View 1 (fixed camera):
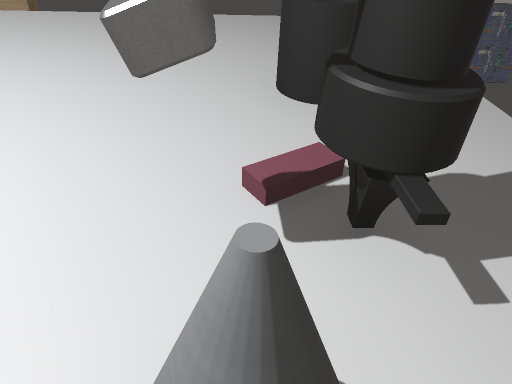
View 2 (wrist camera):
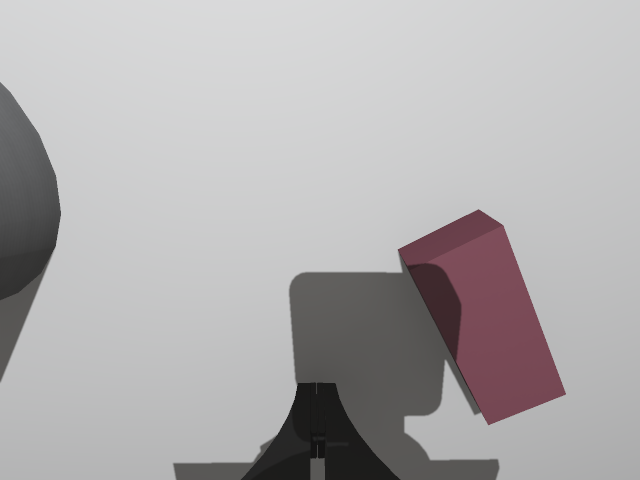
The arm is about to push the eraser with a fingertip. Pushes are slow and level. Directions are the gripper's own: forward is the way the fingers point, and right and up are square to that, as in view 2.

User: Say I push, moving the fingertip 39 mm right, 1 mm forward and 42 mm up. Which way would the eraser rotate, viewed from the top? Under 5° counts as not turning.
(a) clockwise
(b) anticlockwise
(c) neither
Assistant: a

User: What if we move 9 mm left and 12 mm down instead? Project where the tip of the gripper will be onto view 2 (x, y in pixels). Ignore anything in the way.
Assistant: (288, 423)
